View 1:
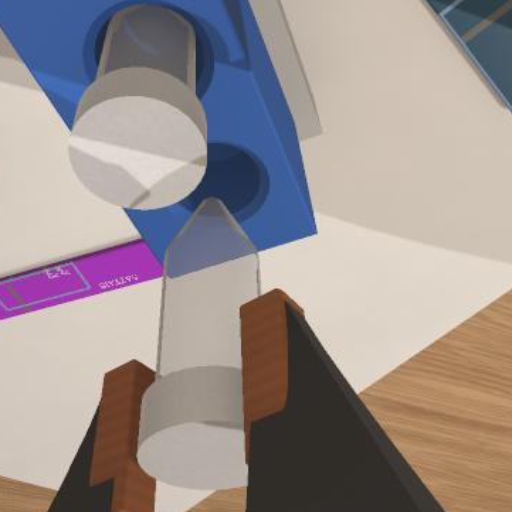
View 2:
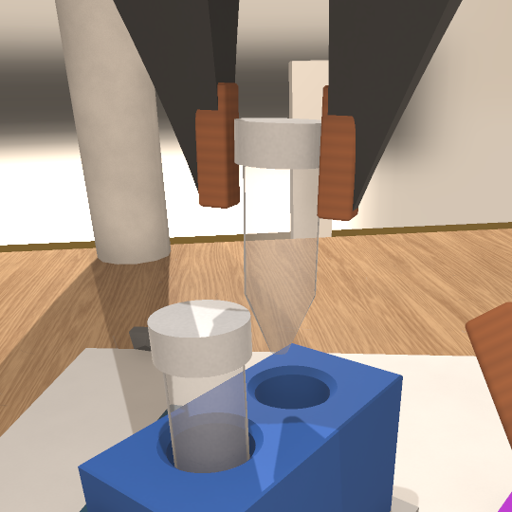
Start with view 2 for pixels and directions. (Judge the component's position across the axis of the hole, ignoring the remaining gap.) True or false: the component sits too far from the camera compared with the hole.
False
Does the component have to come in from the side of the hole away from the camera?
No
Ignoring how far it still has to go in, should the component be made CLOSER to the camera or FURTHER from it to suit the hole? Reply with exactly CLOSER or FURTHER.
FURTHER
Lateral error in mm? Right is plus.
-3.5 mm
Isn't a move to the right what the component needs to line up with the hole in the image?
Yes
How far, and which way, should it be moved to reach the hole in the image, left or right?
3.5 mm right
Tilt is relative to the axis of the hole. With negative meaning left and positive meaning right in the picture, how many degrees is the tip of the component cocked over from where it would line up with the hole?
-2°
